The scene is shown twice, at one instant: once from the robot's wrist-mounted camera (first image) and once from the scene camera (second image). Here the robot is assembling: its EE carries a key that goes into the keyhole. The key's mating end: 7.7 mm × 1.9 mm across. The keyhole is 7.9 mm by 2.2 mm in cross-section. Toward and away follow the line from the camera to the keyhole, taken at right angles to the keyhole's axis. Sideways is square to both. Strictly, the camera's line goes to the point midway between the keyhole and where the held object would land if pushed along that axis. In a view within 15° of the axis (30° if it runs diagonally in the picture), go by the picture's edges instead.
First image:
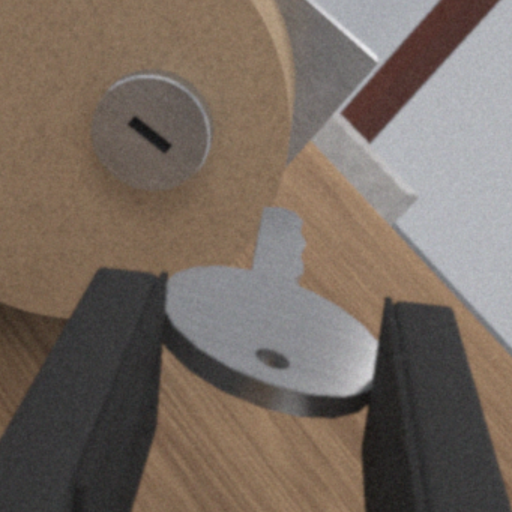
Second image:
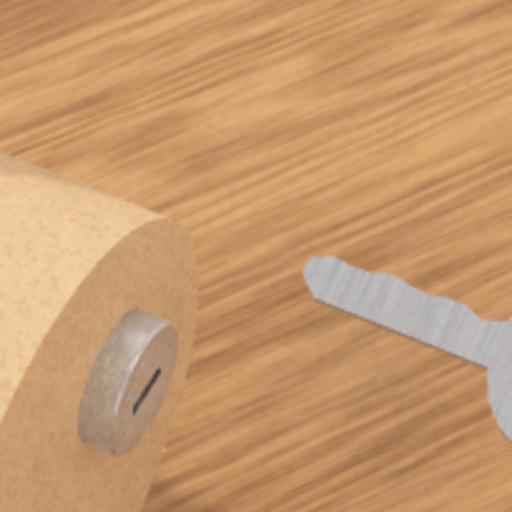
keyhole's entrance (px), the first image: [150, 134]
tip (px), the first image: [285, 215]
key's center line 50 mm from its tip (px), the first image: [268, 367]
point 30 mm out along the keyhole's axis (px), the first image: [112, 190]
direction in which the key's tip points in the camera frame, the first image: [0.00, -0.34, 0.94]
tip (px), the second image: [306, 267]
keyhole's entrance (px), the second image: [146, 390]
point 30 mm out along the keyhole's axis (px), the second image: [343, 471]
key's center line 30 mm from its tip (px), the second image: [504, 346]
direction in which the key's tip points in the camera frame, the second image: [-0.89, -0.38, 0.24]
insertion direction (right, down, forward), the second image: [-0.89, -0.38, 0.24]
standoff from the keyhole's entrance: 13 mm
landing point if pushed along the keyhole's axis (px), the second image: [224, 234]
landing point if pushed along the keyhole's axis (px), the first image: [288, 190]
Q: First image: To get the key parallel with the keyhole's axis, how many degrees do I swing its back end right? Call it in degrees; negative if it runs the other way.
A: 0
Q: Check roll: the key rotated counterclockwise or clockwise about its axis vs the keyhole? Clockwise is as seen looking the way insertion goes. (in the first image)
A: counterclockwise
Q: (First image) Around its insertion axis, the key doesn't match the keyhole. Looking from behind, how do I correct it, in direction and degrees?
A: Clockwise by 20°
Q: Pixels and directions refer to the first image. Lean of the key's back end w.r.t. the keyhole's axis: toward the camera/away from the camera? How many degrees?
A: 0°
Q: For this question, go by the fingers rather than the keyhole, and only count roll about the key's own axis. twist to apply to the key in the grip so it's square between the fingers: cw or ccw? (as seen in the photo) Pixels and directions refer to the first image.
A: ccw
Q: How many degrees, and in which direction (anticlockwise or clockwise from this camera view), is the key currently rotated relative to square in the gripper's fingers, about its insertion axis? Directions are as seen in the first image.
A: 14°, clockwise
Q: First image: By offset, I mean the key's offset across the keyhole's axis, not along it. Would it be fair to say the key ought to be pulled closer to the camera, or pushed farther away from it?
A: pulled
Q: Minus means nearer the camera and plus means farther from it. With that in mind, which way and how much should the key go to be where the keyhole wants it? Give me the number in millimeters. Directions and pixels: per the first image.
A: -1 mm
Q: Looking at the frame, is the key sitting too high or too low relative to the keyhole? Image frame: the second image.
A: Too high
